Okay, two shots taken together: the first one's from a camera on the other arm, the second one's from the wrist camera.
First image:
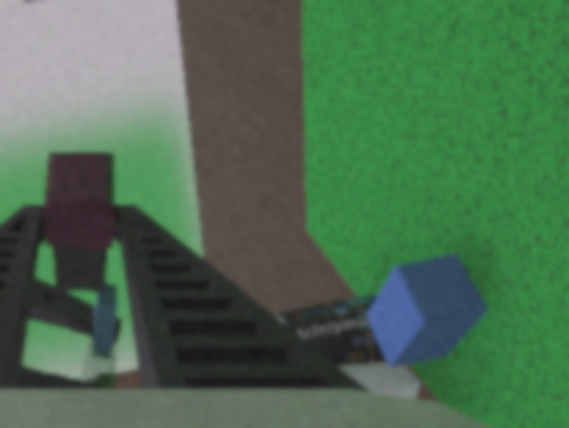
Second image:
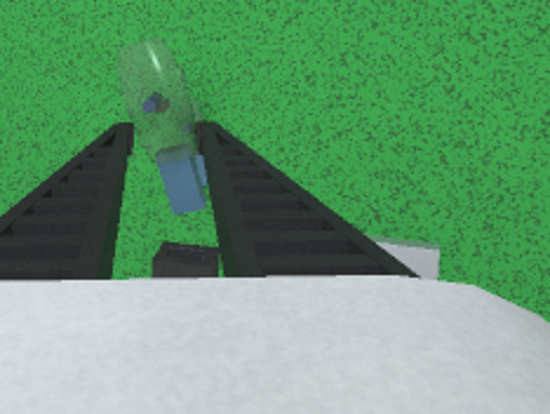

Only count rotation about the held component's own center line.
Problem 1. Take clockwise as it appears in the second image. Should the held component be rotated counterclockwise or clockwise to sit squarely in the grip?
Counterclockwise
